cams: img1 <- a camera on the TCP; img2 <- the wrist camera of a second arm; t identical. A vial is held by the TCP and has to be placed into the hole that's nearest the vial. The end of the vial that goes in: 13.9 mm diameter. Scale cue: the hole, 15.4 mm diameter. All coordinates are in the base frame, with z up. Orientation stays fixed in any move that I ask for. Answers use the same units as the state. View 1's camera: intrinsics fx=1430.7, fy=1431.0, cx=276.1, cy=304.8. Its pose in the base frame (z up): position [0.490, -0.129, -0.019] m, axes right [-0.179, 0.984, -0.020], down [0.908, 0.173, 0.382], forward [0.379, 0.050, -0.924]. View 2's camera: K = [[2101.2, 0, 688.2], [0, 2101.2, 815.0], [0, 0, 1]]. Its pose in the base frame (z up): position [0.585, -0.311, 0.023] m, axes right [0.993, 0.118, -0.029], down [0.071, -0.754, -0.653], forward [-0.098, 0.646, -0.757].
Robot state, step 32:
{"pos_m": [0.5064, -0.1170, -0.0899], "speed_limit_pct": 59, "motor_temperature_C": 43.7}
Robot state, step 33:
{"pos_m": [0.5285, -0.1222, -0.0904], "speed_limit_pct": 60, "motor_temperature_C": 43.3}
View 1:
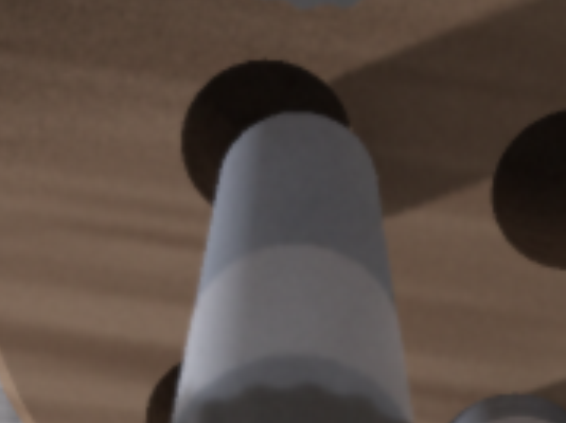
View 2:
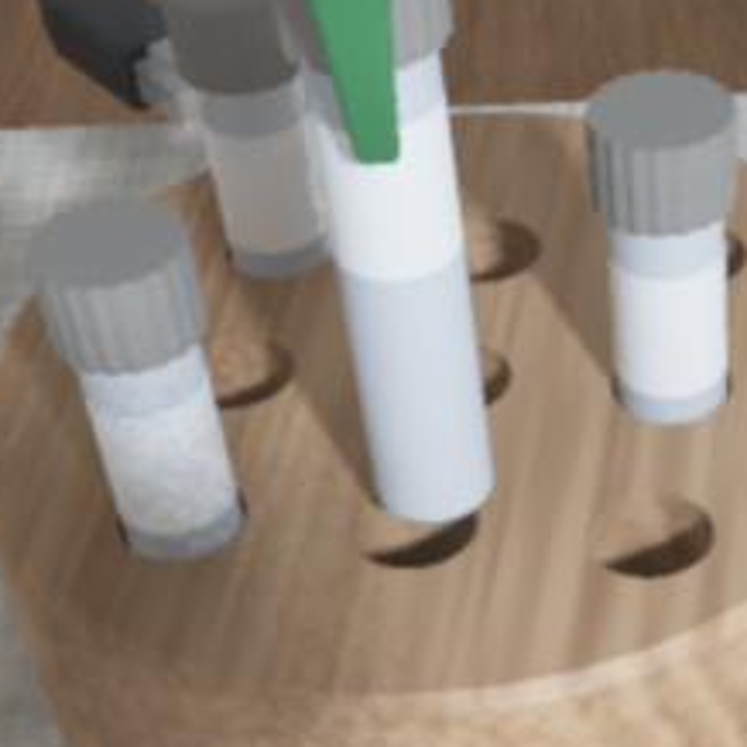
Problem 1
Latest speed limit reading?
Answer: 60%
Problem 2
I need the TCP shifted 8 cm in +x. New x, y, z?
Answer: [0.6085, -0.1222, -0.0904]
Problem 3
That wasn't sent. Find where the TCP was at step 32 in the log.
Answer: [0.5064, -0.1170, -0.0899]
